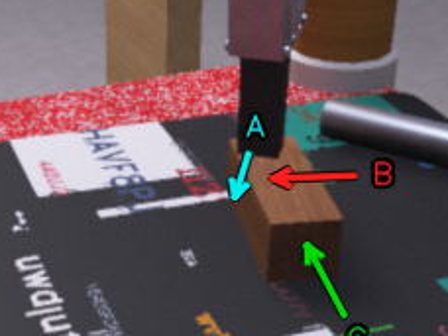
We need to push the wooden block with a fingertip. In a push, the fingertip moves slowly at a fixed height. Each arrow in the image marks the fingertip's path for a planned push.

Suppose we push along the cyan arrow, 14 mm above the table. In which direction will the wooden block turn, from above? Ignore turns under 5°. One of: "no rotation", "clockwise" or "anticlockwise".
anticlockwise
